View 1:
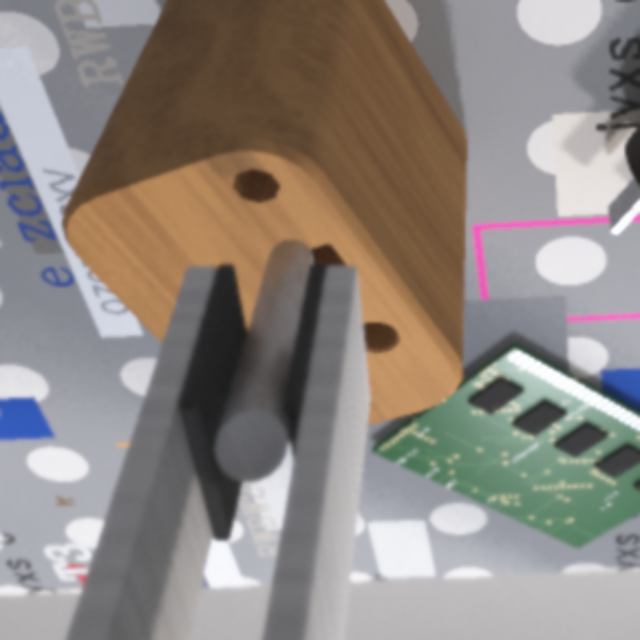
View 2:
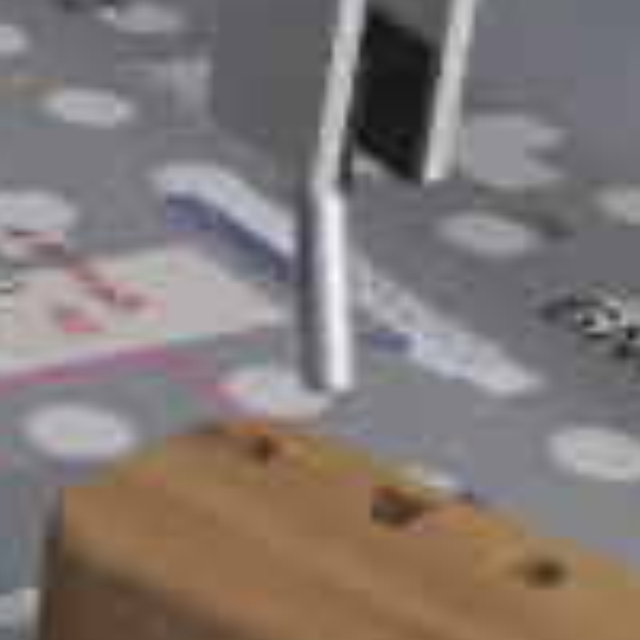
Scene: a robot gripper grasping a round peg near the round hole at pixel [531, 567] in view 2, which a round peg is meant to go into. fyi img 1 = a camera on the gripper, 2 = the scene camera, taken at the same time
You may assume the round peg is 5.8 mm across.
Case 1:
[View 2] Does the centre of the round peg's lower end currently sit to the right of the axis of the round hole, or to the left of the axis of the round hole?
Left

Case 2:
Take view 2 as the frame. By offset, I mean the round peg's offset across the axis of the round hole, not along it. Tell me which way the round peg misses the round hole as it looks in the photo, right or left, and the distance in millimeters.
Left, 23.5 millimeters

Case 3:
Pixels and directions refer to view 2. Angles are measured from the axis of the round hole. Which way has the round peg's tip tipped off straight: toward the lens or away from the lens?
Toward the lens, by 30°.

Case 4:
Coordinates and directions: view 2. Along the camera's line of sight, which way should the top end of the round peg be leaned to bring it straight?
Toward the camera

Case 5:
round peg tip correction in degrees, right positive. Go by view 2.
-13

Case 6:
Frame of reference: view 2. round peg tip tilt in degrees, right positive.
13

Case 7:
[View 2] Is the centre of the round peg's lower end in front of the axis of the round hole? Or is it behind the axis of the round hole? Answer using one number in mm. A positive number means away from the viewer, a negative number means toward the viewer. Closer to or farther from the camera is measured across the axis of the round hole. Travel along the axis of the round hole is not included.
15.5

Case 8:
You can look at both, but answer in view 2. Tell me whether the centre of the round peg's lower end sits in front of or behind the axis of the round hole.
Behind
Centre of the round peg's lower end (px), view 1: [290, 261]
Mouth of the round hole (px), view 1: [375, 337]
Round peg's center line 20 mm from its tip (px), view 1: [277, 323]
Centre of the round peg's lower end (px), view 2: [329, 389]
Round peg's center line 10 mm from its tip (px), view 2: [325, 293]
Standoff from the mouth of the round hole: 8.2 mm
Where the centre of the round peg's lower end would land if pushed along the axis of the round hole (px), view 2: [318, 459]
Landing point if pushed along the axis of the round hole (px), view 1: [301, 212]
